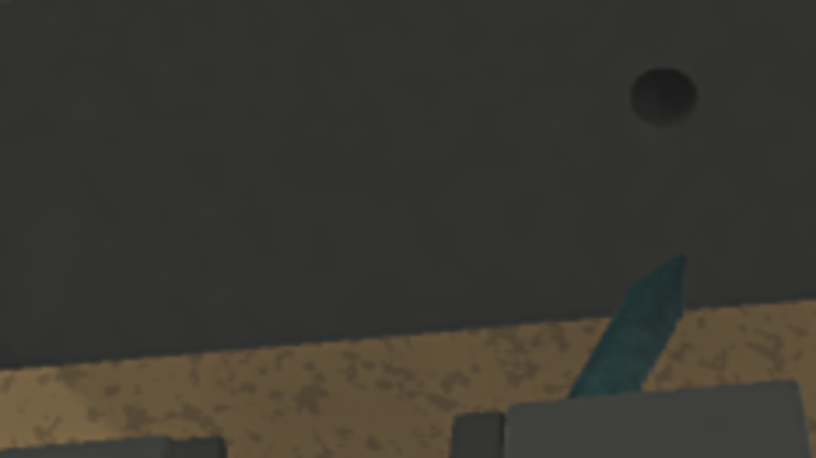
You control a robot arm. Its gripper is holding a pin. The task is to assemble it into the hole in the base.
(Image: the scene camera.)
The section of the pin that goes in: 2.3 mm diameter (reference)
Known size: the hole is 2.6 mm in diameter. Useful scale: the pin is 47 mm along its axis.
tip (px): (681, 258)
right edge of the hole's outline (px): (698, 99)
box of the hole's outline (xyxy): [629, 67, 698, 127]
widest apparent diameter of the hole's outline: 68 px
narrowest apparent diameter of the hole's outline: 60 px
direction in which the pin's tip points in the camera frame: [0.16, -0.51, 0.85]
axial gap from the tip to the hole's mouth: 6.8 mm
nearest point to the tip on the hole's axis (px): (659, 180)
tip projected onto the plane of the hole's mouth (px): (685, 174)
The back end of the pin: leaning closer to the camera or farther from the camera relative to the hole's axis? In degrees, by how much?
farther, 3 deg
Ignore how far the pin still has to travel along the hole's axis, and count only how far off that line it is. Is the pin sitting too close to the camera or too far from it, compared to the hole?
Too far
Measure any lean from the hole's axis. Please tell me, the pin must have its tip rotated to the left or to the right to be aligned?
To the left.
